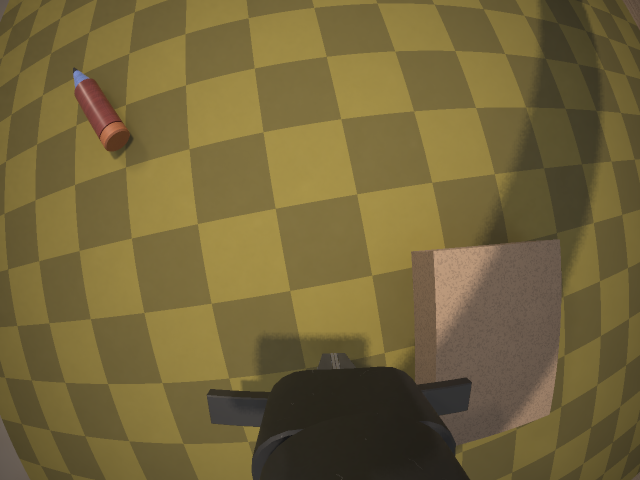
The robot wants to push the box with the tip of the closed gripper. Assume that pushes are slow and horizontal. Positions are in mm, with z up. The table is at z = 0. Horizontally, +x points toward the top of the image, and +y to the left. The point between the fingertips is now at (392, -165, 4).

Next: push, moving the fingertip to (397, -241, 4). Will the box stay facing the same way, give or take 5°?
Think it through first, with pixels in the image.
The push goes from (333, 356) to (467, 339).
In the image, it goes mostly right.
The center of mass is at (489, 340). Projected to the push's height, it's at (479, 335).
The push's line passes through the center of mass.
Pushing right, through the center of mass, slides it with almost no turn.
Answer: Yes
